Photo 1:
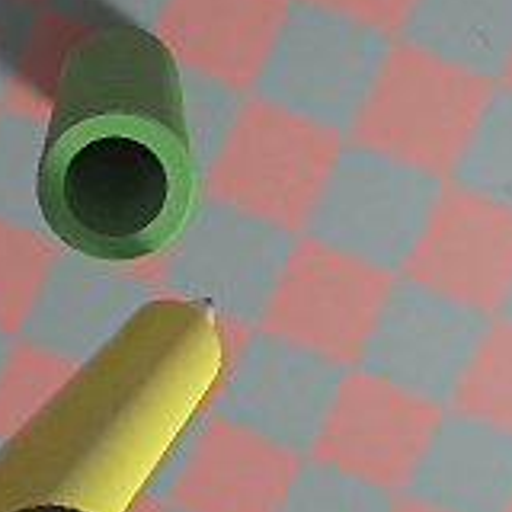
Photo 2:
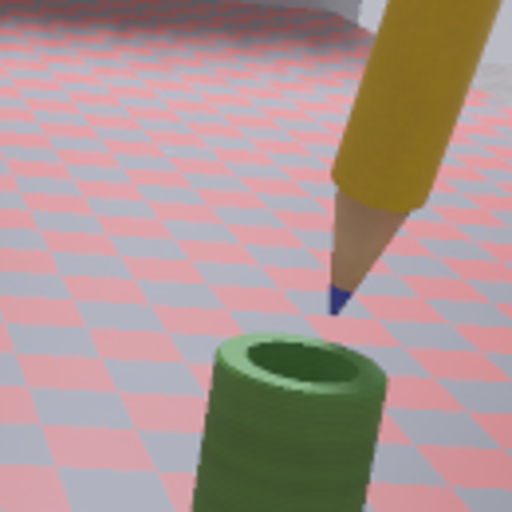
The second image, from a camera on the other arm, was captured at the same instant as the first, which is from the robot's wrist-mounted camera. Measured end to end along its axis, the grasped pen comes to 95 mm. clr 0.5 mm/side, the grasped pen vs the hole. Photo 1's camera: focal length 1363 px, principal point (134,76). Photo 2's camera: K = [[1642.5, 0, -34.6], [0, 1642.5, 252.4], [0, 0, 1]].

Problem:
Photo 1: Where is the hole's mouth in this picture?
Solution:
(115,186)

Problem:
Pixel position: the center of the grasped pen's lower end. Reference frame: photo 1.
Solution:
(208,302)

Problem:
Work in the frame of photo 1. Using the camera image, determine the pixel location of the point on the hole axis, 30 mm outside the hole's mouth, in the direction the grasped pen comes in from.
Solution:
(110,302)

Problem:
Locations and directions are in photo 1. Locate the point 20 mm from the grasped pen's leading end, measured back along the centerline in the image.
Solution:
(155,366)

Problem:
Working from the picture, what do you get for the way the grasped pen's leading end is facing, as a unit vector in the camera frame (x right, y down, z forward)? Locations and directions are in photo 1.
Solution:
[0.28, -0.12, 0.95]

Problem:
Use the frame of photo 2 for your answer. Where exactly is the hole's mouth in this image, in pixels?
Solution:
(302,362)

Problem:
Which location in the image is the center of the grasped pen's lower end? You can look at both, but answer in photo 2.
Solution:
(333,313)

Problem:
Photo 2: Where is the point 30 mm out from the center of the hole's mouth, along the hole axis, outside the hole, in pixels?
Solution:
(359,36)

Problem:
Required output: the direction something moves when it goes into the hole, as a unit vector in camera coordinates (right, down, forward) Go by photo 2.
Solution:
[-0.10, 0.95, 0.30]

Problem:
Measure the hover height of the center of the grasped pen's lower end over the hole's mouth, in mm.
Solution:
0.3

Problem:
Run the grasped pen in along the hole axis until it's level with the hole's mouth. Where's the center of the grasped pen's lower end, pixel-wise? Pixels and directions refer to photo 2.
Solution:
(332,316)

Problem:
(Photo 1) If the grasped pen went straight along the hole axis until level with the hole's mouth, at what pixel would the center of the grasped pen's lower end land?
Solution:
(208,301)

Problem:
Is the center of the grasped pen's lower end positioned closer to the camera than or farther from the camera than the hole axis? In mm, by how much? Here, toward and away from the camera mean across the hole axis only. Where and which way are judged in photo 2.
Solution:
15.1 mm farther

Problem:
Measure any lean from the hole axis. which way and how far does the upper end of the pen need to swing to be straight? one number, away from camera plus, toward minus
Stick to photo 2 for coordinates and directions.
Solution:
+15°

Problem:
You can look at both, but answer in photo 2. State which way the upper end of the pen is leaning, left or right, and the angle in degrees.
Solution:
Right, 8 degrees
